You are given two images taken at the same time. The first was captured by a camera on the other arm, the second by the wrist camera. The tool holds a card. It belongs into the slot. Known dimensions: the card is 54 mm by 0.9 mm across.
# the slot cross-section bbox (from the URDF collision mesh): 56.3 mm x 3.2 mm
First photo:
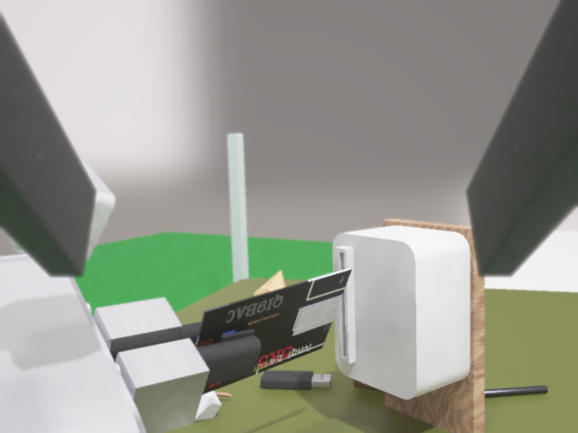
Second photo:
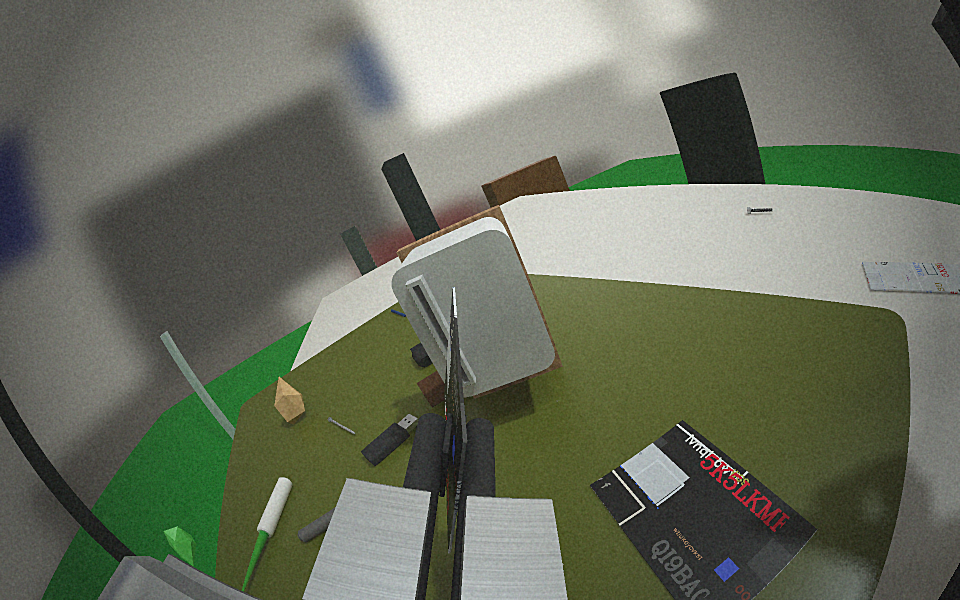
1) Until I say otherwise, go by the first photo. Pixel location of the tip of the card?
(336, 309)
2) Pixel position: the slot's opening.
(342, 305)
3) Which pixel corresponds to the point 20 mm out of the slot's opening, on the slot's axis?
(312, 312)
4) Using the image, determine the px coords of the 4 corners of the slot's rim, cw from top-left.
(339, 252), (343, 252), (345, 358), (341, 356)
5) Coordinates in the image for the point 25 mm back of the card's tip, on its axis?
(299, 322)
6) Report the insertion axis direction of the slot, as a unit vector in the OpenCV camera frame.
[0.80, -0.09, 0.59]
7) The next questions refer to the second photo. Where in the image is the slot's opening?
(442, 337)
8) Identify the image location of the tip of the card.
(449, 342)
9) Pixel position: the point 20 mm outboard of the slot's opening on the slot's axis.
(438, 359)
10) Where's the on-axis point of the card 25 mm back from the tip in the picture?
(450, 375)
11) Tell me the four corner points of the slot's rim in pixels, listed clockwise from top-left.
(412, 287), (418, 284), (469, 381), (464, 383)
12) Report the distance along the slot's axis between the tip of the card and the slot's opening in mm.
7.7 mm
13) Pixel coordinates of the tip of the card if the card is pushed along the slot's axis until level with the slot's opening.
(450, 334)
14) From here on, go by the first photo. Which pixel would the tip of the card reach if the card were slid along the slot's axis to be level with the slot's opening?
(347, 306)
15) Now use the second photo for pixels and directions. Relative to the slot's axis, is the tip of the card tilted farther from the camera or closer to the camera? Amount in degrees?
1° closer
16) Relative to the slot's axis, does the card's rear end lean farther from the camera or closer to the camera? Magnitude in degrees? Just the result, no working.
1° farther
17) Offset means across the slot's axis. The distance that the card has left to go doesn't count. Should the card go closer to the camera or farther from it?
Farther
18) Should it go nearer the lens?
No
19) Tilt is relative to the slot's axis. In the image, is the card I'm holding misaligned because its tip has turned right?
No
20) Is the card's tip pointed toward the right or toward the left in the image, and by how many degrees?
Toward the left, 5°
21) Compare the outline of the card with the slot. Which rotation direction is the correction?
Counterclockwise
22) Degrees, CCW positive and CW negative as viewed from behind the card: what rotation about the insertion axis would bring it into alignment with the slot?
29°
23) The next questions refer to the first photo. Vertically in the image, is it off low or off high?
Low
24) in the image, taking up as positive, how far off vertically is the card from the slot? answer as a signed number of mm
-1.3 mm
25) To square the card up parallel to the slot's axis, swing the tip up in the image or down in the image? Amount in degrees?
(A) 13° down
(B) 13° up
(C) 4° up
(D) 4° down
D
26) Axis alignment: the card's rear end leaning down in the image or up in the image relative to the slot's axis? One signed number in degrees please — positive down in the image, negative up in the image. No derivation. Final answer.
4
